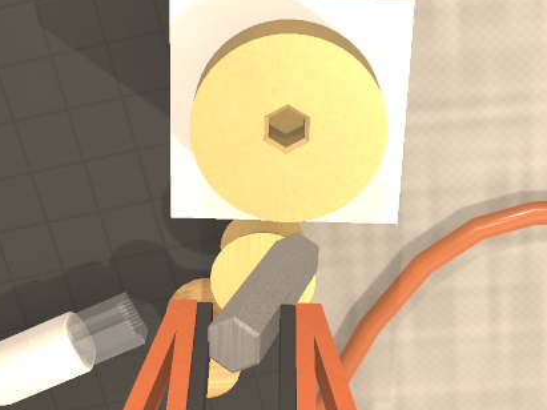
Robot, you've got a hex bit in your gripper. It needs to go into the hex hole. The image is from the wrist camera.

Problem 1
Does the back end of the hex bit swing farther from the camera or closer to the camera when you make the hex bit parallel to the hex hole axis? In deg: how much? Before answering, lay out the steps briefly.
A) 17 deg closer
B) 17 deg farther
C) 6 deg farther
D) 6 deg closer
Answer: Tip at (297, 254)
30 mm back along its center line: (238, 338)
If it were straight, that would be at (301, 364)
The difference has a component of 23.1 px closer to the camera
At about 7.71 px/mm, that's 23.1 / 7.71 = 3.0 mm
Its back end leans asin(3.0 / 30) = 6° that way, so its tip points farther from the camera
So: C
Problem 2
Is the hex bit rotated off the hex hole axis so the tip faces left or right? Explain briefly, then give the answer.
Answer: Tip at (297, 254)
30 mm back along its center line: (238, 338)
If it were straight, that would be at (301, 364)
The difference has a component of 62.6 px left
At about 8.78 px/mm, that's 62.6 / 8.78 = 7.1 mm
Its back end leans asin(7.1 / 30) = 14° that way, so its tip points right
So: Right
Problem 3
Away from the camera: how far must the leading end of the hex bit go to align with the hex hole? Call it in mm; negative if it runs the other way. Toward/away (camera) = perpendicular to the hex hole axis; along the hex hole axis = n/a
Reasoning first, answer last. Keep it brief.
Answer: Tip at (297, 254), hex hole at (286, 129)
Gap along the axis ≈ 44.0 mm
Pushed straight in, it lands at (293, 150)
Its miss has a component of 20.9 px farther from the camera
Scale that way ≈ 5.43 px/mm
Offset = 20.9 / 5.43 = 3.8 mm
So: -3.8
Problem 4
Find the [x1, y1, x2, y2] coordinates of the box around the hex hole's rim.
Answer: [268, 110, 305, 148]
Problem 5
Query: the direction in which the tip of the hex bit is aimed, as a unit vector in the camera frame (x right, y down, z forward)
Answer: [0.26, -0.28, 0.93]
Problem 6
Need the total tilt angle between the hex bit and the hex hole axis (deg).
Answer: 15 deg
